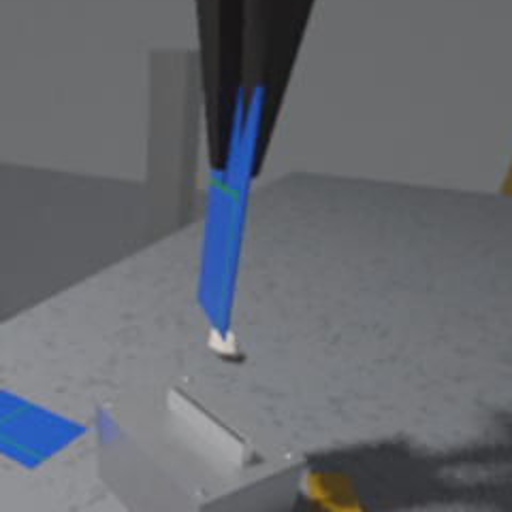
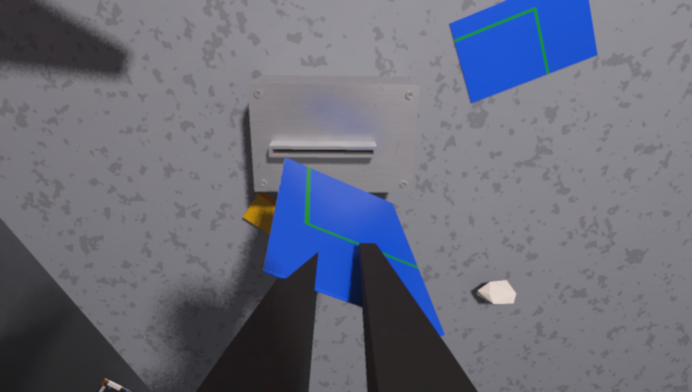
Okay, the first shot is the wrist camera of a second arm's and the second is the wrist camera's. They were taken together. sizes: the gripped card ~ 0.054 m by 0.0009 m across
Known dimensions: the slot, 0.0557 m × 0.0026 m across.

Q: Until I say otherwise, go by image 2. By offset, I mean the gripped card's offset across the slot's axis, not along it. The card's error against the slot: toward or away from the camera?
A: Away

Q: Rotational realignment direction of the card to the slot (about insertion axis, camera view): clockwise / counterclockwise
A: counterclockwise

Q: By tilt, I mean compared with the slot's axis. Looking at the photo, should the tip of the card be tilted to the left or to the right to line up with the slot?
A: To the right.

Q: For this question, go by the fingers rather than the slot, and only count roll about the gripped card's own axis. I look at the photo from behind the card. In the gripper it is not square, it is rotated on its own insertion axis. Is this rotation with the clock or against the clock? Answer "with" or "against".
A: with

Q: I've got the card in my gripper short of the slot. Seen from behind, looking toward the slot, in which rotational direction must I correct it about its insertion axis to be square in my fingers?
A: Counter-clockwise

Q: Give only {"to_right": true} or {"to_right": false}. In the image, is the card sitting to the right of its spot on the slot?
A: {"to_right": true}

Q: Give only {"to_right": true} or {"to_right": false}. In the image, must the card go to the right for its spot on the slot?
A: {"to_right": false}

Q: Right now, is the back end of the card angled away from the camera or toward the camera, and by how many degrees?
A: Away from the camera, 3 degrees
